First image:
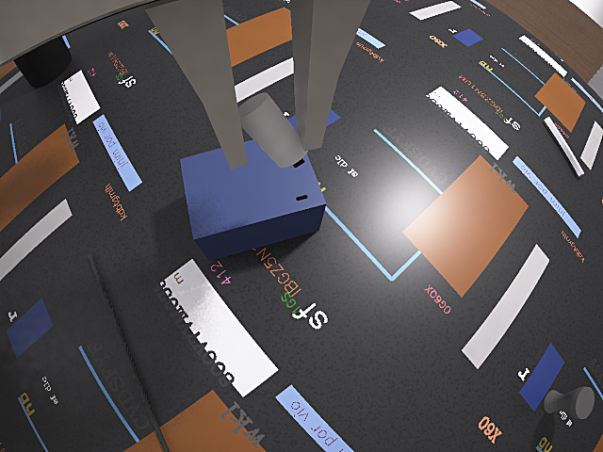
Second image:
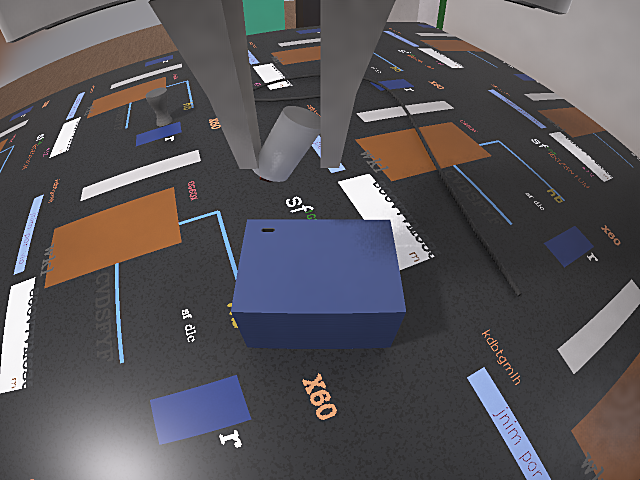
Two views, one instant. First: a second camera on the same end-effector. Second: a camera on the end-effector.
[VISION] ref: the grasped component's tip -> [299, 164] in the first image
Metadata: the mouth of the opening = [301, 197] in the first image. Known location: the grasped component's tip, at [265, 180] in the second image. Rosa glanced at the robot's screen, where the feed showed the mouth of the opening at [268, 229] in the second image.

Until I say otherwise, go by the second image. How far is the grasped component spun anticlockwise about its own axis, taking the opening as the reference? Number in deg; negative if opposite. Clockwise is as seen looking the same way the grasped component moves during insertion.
3
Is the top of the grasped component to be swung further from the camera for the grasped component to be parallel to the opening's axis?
Yes
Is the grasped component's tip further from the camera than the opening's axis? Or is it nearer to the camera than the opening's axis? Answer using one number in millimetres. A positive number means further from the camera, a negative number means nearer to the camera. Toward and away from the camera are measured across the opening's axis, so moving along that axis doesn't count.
-1.2
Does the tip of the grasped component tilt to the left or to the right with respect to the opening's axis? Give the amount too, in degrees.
23 degrees left
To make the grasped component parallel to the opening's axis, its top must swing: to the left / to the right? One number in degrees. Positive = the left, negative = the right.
23
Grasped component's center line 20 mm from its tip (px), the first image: [275, 135]
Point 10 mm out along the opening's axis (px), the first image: [302, 187]
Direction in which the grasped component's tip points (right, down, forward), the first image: [0.45, 0.41, 0.79]
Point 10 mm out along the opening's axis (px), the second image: [265, 214]
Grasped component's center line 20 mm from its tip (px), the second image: [284, 149]
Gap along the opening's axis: 29.6 mm
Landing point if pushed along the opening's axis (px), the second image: [272, 231]
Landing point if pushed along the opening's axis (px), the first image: [297, 197]
